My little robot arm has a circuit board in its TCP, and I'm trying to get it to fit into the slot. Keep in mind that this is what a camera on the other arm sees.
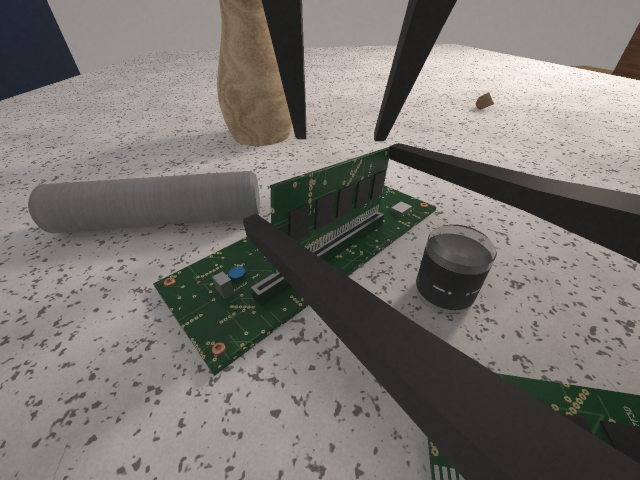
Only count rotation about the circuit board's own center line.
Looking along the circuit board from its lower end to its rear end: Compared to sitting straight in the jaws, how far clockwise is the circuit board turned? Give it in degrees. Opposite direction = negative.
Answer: 7.7
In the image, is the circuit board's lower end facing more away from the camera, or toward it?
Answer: away
